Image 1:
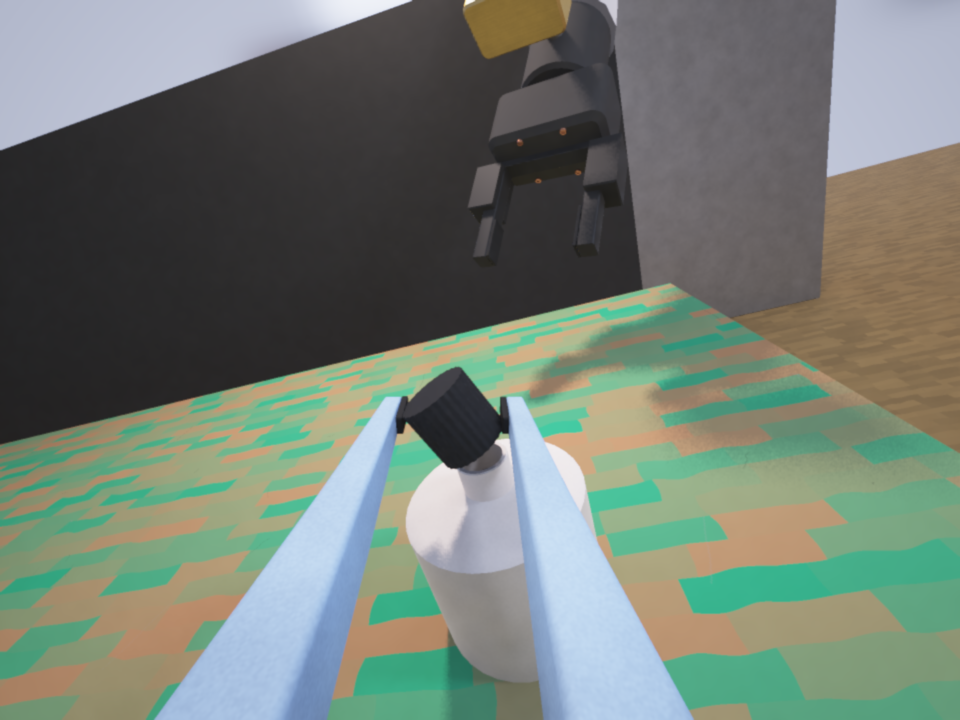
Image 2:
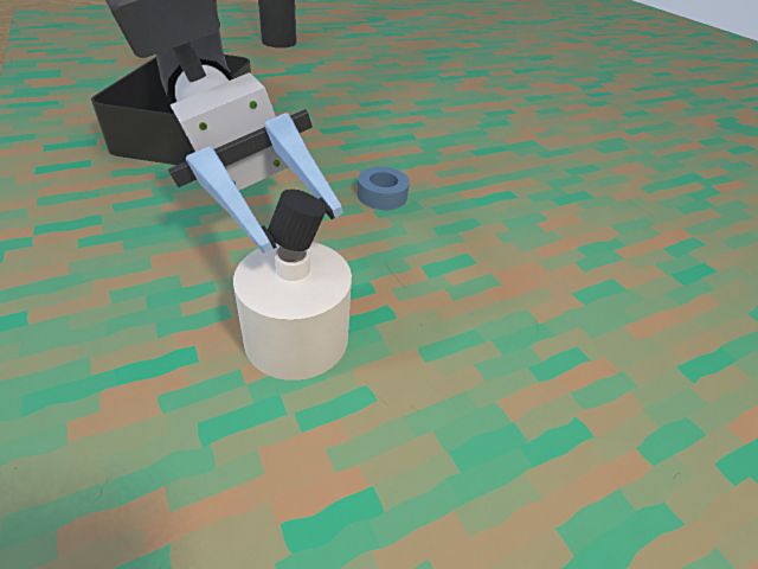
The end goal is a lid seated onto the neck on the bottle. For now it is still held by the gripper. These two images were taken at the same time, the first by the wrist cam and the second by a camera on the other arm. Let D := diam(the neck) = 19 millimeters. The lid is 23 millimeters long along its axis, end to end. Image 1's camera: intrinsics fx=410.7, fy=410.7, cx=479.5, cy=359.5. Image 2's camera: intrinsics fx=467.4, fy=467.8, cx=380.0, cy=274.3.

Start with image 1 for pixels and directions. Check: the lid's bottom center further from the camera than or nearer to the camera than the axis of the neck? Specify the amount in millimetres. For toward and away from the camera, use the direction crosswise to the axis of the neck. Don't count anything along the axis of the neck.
nearer, 3.3 mm
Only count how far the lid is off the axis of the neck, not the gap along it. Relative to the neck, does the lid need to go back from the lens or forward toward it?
Back from the lens, 3.3 mm.
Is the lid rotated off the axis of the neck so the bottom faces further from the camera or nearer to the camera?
nearer
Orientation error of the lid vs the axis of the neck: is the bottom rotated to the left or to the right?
right
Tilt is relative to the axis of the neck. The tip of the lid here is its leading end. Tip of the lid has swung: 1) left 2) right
2
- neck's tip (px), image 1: (481,456)
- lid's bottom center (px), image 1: (474,441)
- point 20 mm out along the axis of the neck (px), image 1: (465,408)
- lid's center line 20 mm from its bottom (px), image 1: (437,397)
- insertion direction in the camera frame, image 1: [0.26, 0.89, 0.38]
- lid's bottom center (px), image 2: (289,237)
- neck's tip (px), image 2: (292,253)
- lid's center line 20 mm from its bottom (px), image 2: (302,206)
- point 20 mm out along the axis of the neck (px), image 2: (290,223)
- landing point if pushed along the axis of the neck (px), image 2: (290,249)
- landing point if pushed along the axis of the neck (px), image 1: (480,462)
